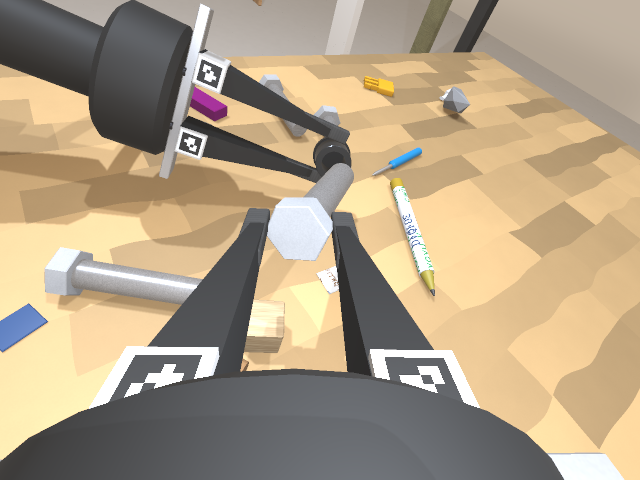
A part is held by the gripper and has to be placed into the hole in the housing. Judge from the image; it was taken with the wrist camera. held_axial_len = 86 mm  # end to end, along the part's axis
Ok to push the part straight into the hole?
No. Tilt the part's rear end 16.9° right and 6.6° away from the camera, pivoting on its tip. Shift the part 2.8 mm left and 1.0 mm toward the camera. Then slide it straight in.

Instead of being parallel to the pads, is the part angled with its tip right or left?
Right

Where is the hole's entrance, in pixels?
(333, 163)

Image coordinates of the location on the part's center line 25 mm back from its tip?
(331, 188)

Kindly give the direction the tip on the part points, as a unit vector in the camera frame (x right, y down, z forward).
[0.26, -0.43, 0.87]

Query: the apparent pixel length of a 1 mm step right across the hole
1.4

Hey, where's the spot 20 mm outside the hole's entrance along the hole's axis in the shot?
(335, 172)

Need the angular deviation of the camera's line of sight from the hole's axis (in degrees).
17.3

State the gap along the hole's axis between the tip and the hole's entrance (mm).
26.3

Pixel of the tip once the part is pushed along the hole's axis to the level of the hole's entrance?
(337, 164)

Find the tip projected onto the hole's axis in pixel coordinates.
(336, 175)
